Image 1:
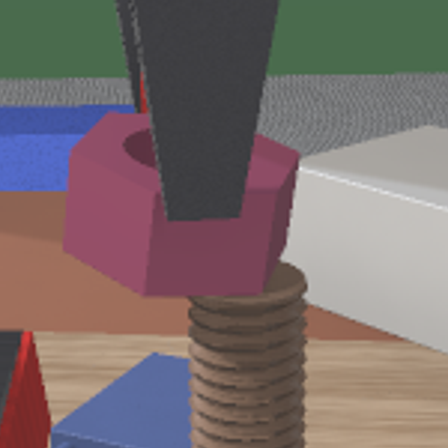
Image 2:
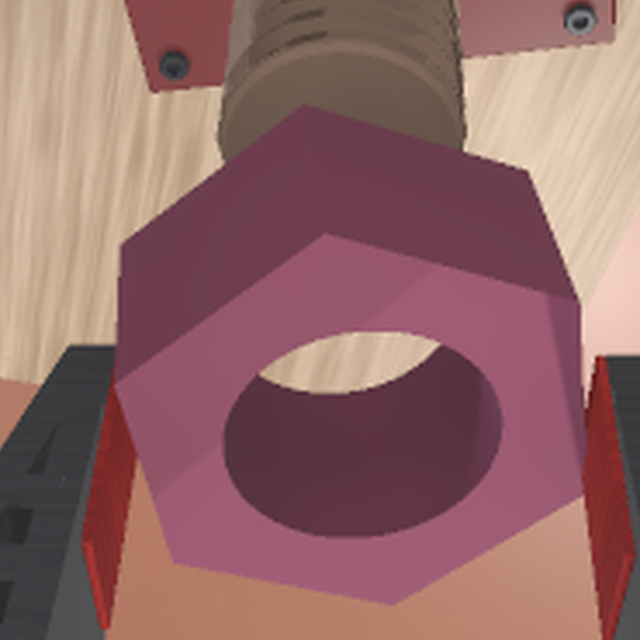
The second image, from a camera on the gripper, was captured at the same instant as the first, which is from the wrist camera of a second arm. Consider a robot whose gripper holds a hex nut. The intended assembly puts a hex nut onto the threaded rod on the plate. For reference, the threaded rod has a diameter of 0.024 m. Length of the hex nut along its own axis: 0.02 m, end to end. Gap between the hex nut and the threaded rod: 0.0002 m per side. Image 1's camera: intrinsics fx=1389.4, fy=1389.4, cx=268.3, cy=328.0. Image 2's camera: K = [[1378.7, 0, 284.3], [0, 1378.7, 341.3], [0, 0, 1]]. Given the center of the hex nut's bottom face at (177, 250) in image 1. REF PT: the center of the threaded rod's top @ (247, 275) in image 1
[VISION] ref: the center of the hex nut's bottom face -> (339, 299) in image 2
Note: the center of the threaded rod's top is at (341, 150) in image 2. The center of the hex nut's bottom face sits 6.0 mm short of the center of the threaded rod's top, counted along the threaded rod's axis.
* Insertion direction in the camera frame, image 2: [0.05, -0.71, 0.70]
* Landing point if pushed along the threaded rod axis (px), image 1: (177, 279)

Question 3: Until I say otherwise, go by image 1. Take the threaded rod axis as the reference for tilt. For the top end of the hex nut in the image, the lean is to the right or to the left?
right

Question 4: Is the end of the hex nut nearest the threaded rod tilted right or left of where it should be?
left
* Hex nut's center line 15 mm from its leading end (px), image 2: (356, 400)
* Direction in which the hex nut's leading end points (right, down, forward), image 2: [-0.07, -0.63, 0.78]
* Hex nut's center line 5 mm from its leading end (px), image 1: (179, 226)
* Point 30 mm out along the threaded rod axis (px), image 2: (332, 385)

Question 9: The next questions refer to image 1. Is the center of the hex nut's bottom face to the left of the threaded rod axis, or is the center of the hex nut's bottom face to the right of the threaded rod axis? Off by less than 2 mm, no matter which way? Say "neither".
Left

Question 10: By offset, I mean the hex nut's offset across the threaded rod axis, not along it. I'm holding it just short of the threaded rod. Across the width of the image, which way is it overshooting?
To the left.
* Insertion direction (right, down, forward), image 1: [0.00, 0.93, 0.38]

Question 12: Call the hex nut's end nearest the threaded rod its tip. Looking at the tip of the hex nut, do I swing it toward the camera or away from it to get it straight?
Toward
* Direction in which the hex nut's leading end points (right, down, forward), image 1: [-0.14, 0.87, 0.47]
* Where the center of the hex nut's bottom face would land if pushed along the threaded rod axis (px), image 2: (340, 258)
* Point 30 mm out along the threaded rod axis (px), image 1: (246, 124)

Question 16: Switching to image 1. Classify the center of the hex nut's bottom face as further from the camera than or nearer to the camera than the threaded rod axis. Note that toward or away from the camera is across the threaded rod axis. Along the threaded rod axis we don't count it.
Nearer

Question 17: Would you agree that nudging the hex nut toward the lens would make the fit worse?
Yes

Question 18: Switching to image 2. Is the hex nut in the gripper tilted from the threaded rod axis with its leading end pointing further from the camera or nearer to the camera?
Further

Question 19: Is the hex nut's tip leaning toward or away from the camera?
It's leaning away from the camera.

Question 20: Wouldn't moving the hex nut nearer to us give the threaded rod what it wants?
Yes

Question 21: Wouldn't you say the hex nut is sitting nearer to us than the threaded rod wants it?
No
